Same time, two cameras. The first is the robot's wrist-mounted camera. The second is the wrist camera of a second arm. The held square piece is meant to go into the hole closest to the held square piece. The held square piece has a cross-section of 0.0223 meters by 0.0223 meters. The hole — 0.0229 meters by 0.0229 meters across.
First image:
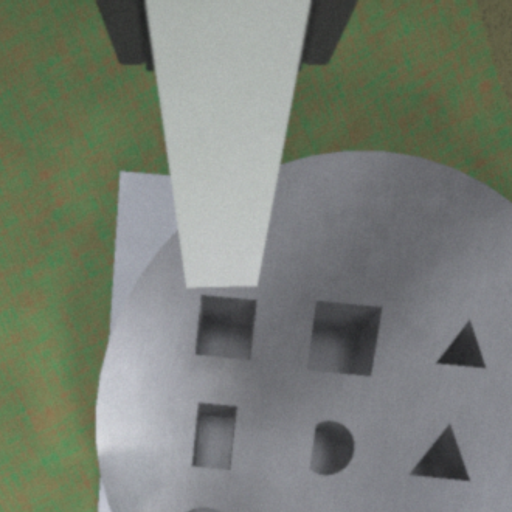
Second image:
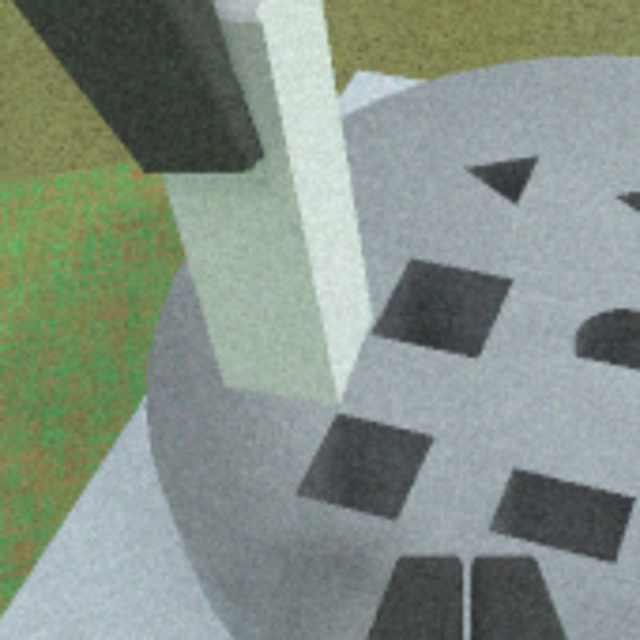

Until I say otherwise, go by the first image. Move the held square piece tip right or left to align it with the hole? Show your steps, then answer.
Tip at (221, 250), hole at (225, 327)
Gap along the axis ≈ 35.6 mm
Pushed straight in, it lands at (220, 306)
Its miss has a component of 5.9 px left
Scale that way ≈ 2.47 px/mm
Offset = 5.9 / 2.47 = 2.4 mm
=> Right
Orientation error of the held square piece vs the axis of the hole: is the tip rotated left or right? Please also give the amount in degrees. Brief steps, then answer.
Tip at (221, 250)
50 mm back along its center line: (225, 80)
If it were straight, that would be at (225, 80)
The difference has a component of 0.0 px right
At about 5.34 px/mm, that's 0.0 / 5.34 = 0.0 mm
Its rear end leans asin(0.0 / 50) = 0° that way
=> 0 deg
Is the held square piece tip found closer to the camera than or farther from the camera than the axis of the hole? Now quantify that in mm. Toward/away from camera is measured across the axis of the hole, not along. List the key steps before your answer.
The first image: tip at (221, 250), hole at (225, 327)
The second image: tip at (300, 355), hole at (365, 465)
Let g be the gap along the axis, d the offset away from the first image's camera, and s the offset to the right in the first image
s ≈ -2.4 mm
In the first image it looks 20.9 mm out along the axis: 0.38 g + 0.93 d + 0.02 s = 20.9
In the second image it looks 22.9 mm out along the axis: 0.61 g + 0.35 d + 0.71 s = 22.9
Solving: g = 35.8 mm, d = 7.9 mm
=> Farther, 7.9 mm
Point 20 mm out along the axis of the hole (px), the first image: (227, 303)
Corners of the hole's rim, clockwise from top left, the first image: (200, 294), (257, 299), (250, 360), (195, 354)
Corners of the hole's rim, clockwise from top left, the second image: (337, 412), (435, 436), (396, 521), (294, 494)
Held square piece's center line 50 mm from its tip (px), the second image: (255, 151)
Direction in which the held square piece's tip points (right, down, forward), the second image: [0.06, 0.67, 0.74]
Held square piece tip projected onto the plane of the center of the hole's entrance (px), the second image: (326, 467)
